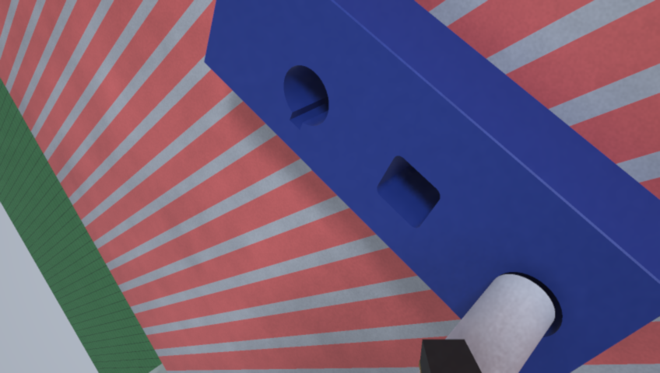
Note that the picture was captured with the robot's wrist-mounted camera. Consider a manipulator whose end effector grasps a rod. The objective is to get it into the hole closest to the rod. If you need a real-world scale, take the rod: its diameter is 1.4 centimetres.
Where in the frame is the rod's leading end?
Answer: (521, 301)
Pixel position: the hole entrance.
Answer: (525, 304)
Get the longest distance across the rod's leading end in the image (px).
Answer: 72
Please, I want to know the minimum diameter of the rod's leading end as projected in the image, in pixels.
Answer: 43
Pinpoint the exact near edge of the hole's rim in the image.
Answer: (543, 283)
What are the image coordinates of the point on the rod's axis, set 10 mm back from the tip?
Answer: (498, 332)
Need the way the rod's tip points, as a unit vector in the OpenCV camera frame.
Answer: [0.65, -0.50, 0.57]
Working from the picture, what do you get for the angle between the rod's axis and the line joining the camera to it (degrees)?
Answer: 50
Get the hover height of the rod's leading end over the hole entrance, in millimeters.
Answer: 2
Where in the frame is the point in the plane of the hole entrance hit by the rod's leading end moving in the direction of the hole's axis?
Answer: (526, 296)
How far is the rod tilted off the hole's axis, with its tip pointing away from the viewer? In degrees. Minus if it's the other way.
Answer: -6
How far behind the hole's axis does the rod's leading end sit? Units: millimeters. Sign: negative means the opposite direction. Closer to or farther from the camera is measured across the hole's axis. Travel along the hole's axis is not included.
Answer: -2
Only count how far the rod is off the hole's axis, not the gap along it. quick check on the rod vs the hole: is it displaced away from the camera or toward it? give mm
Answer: toward the camera, 2 mm
